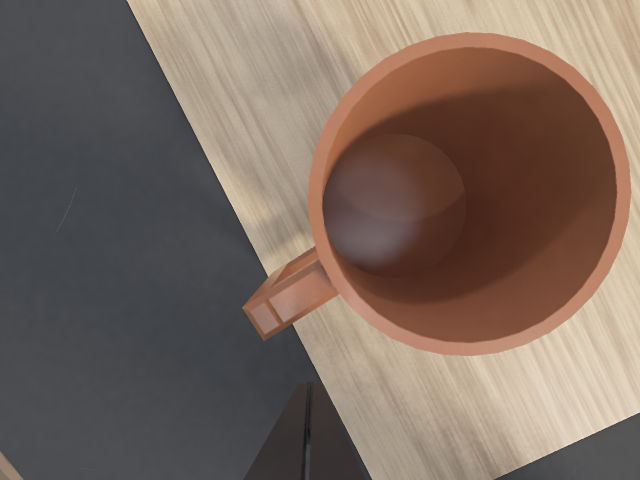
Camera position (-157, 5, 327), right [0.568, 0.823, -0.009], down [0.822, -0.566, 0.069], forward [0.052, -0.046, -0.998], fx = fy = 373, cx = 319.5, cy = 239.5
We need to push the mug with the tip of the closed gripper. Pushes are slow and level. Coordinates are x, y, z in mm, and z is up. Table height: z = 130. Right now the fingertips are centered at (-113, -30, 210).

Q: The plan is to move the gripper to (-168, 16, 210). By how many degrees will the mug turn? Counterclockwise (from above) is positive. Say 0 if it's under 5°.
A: -37

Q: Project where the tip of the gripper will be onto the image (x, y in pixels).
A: (330, 165)

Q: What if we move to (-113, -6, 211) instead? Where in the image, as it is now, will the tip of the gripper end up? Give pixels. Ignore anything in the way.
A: (373, 347)

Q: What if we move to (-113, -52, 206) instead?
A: (257, 418)

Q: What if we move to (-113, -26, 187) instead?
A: (322, 354)

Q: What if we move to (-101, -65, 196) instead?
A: (252, 449)
